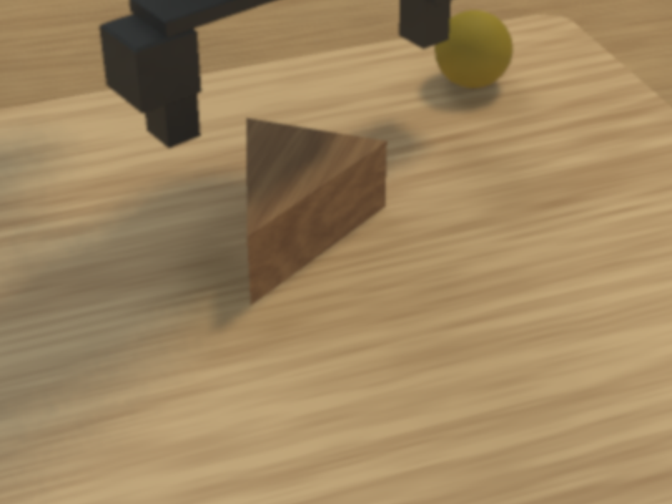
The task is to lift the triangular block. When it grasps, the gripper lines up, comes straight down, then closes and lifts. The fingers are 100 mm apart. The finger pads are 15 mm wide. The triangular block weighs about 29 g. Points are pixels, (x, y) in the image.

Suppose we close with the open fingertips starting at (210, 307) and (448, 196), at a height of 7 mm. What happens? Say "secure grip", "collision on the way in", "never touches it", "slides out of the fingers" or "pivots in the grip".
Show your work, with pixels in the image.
Way in: clear.
The fingers overlap it by 21 mm from their tips.
Width at the pads: 25 mm
Once gripped, the pads press on it about 20° from head-on.
Weight: about 29 g
Center of mass: (295, 195), 31 mm horizontally from the middle of where it's gripped
The pads can hold that.
Answer: secure grip
